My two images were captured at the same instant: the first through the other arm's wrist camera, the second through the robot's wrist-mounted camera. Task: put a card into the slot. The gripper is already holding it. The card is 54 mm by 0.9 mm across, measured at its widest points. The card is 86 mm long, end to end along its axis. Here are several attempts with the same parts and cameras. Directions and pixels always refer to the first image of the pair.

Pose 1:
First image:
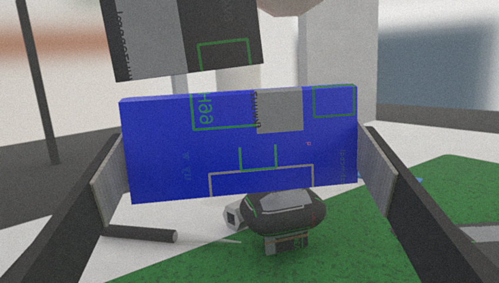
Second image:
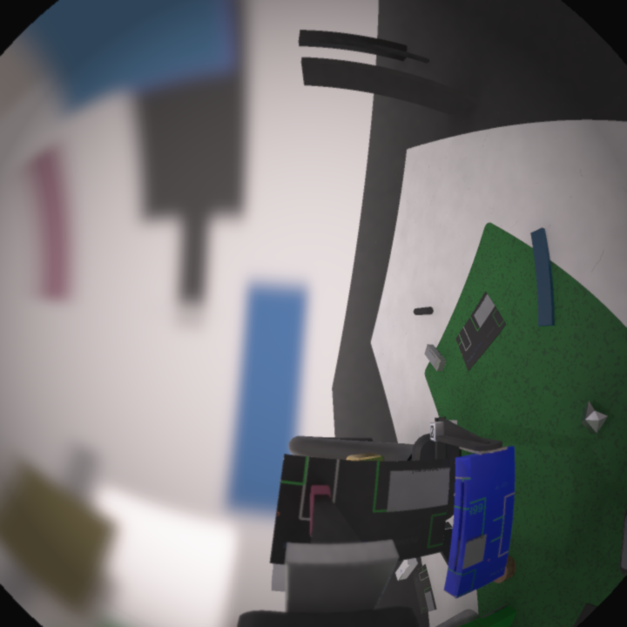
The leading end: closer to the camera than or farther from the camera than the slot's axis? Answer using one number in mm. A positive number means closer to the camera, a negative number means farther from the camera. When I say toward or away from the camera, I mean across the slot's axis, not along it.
3.6
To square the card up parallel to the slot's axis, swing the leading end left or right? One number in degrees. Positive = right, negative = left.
-4
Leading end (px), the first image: (192, 73)

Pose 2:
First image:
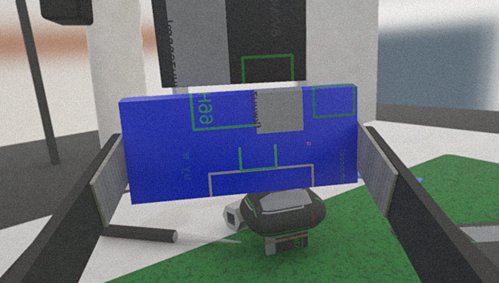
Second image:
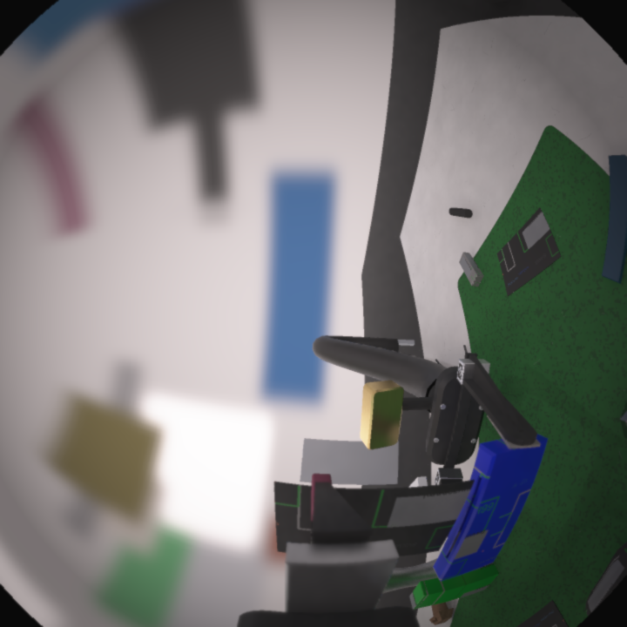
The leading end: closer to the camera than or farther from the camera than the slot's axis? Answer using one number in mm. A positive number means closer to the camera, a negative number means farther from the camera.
3.2
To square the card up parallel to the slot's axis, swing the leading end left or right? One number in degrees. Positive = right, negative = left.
0
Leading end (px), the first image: (234, 84)
